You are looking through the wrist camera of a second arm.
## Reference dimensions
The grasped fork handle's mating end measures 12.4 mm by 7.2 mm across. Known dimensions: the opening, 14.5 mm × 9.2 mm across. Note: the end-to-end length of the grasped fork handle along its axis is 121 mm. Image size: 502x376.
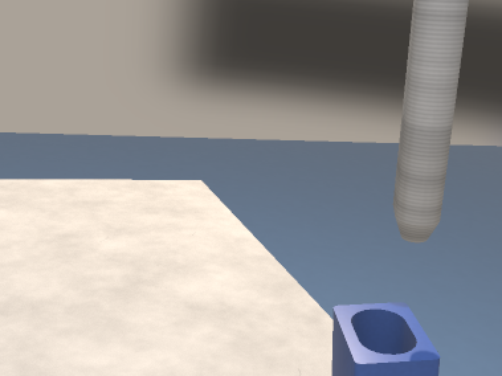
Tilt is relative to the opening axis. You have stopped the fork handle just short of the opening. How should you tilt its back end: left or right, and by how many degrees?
Left, 3°
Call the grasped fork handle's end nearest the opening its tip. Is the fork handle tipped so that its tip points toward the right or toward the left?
Its tip points toward the left.
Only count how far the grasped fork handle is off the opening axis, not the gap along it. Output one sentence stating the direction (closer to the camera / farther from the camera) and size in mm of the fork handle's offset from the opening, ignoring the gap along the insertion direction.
The fork handle is 8.7 mm farther from the camera.
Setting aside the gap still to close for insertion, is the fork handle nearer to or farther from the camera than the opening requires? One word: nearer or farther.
farther
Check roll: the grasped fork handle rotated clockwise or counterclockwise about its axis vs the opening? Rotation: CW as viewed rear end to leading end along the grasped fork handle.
clockwise
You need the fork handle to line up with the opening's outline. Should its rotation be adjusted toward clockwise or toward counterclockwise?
It should be adjusted toward counterclockwise.
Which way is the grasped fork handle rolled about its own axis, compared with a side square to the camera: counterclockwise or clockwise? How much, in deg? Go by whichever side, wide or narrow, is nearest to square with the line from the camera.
8° counterclockwise
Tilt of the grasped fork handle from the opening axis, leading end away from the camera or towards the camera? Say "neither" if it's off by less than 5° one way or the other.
neither
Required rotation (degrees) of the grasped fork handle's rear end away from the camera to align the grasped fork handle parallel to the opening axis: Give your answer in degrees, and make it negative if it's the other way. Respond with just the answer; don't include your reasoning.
2
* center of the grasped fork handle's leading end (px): (413, 233)
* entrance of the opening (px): (382, 330)
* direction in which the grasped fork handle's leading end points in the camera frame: [-0.02, 0.94, 0.34]
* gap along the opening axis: 13.9 mm
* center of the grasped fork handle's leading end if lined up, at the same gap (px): (386, 251)
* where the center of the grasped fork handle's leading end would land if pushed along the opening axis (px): (408, 307)
